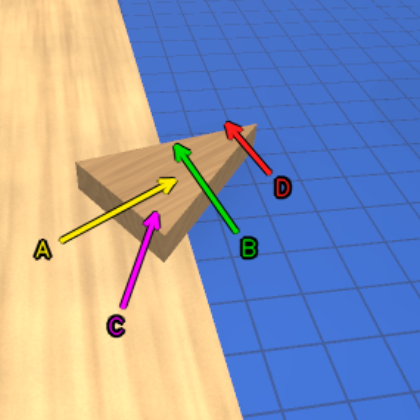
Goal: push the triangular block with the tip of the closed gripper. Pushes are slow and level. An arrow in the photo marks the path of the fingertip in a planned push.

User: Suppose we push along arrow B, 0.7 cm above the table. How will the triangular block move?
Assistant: It slides, and turns counterclockwise by about 40° (seen from above).
